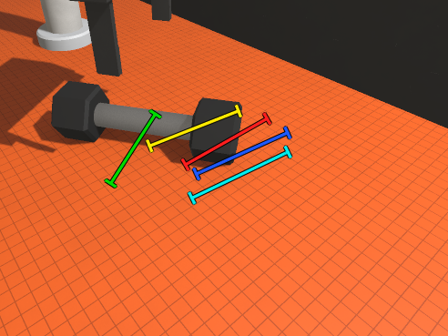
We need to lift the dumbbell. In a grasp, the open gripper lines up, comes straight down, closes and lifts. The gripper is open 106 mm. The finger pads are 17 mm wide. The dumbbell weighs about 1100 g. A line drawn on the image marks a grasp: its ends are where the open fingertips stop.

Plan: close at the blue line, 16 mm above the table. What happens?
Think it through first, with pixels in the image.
Open fingertips: (196, 173) and (287, 132)
Way in: clear.
The fingers overlap it by 35 mm from their tips.
They only catch its edge, so the first finger pushes it aside.
Answer: A finger catches its edge, and pushes it aside.
